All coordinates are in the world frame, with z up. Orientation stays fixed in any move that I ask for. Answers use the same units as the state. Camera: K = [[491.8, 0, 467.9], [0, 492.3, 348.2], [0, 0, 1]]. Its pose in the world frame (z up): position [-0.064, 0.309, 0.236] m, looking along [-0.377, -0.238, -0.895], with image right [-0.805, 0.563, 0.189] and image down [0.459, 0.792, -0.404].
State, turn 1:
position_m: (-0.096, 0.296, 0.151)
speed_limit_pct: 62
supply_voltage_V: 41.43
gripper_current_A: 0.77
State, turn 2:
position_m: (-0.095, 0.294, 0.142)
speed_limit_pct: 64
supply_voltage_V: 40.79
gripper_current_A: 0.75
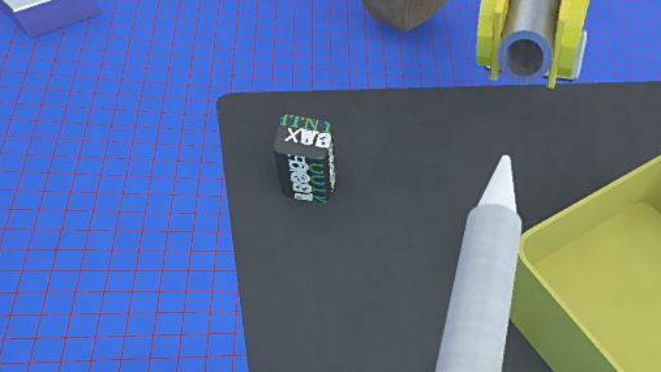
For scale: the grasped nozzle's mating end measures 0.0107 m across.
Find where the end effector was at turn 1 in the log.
(-0.096, 0.296, 0.151)

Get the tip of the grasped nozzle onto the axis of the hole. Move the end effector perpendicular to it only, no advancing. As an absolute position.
(-0.095, 0.294, 0.142)

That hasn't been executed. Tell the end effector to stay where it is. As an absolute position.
(-0.095, 0.294, 0.142)
